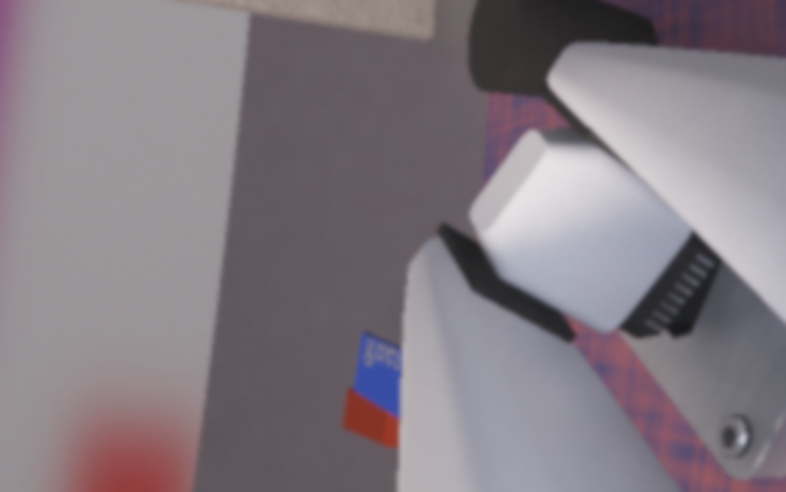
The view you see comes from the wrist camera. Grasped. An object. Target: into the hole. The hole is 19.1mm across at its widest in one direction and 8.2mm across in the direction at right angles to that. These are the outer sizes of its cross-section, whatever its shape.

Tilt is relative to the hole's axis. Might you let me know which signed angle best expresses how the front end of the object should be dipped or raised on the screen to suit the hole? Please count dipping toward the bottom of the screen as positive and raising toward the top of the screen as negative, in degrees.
-20°
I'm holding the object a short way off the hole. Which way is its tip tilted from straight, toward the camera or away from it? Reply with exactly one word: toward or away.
away
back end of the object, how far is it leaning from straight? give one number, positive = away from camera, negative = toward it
-9°
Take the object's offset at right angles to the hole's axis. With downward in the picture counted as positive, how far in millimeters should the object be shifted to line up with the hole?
-1.0 mm
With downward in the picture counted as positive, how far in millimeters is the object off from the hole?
+1.0 mm
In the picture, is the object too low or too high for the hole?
It's too low in the picture.
